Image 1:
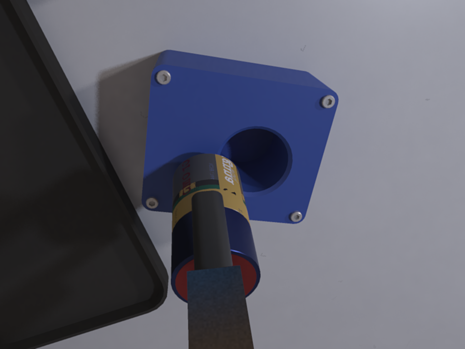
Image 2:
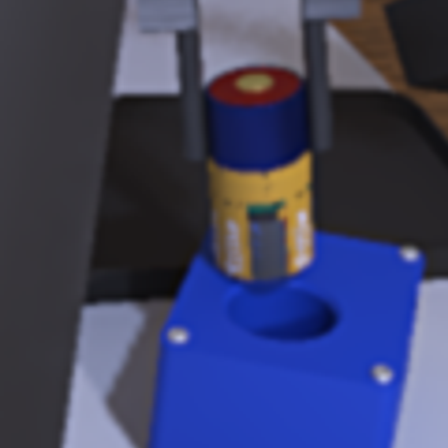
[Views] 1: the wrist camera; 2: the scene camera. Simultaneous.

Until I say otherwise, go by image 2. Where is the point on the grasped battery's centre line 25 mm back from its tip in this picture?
[260, 186]
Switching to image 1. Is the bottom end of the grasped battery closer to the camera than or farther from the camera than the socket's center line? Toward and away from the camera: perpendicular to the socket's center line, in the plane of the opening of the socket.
Farther
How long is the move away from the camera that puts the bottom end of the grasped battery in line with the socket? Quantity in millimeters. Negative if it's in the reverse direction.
-1.8
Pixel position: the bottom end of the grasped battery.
[206, 181]
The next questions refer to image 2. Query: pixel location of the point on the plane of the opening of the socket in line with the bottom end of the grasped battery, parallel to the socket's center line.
[263, 268]
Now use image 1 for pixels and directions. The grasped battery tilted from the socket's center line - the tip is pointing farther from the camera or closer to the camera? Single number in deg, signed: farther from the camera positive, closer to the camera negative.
-10
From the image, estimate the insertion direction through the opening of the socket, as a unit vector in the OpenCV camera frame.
[-0.10, -0.44, 0.89]
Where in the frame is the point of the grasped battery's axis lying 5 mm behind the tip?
[207, 187]
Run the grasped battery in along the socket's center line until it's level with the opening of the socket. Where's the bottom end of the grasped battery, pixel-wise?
[206, 176]
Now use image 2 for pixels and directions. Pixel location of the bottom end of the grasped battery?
[265, 254]
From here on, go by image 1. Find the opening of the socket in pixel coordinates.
[254, 163]
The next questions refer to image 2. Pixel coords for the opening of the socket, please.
[282, 308]
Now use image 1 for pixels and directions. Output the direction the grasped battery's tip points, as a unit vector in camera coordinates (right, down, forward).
[-0.11, -0.58, 0.80]
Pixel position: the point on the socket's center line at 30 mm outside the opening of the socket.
[264, 191]
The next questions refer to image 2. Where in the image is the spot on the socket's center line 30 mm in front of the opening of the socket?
[293, 222]
